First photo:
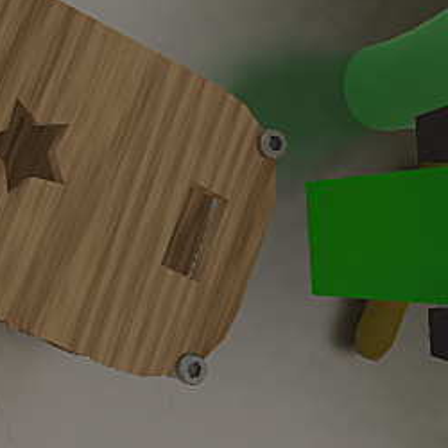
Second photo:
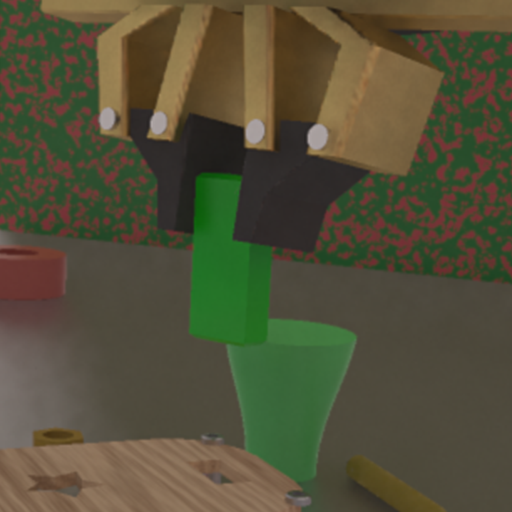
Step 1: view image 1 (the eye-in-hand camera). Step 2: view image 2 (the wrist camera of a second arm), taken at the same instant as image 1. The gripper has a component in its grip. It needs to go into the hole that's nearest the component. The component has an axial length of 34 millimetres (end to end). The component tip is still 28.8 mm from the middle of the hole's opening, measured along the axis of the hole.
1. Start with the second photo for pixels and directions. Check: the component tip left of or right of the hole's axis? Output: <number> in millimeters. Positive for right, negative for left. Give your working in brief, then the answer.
Leading end at [227, 341], hole at [218, 471]
Gap along the axis ≈ 28.8 mm
Pushed straight in, it lands at [219, 472]
Its miss has a component of 1.1 px right
Scale that way ≈ 4.65 px/mm
Offset = 1.1 / 4.65 = 0.2 mm
So: 0.2
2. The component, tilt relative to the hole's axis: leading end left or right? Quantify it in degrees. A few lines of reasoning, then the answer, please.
Leading end at [227, 341]
30 mm back along its center line: [235, 195]
If it were straight, that would be at [236, 196]
The difference has a component of 1.4 px left
At about 4.92 px/mm, that's 1.4 / 4.92 = 0.3 mm
Its tail end leans asin(0.3 / 30) = 1° that way, so its leading end points right
So: 1° right
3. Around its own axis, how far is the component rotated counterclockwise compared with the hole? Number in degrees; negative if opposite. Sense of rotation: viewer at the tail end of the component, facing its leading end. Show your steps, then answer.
Across its leading end, its midline runs from [203, 336] to [252, 346]
Matched to the hole, that would run from [214, 335] to [241, 346]
So it's rolled about 24° counterclockwise
So: 24
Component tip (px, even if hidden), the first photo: [324, 238]
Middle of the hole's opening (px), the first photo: [195, 231]
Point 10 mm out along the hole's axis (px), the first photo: [234, 232]
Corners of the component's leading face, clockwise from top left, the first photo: [305, 189], [337, 189], [344, 286], [311, 287]
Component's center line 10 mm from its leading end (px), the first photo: [390, 236]
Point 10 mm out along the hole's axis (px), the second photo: [221, 426]
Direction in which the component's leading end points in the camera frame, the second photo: [-0.06, 0.97, 0.22]
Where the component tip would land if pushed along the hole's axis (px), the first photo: [193, 235]
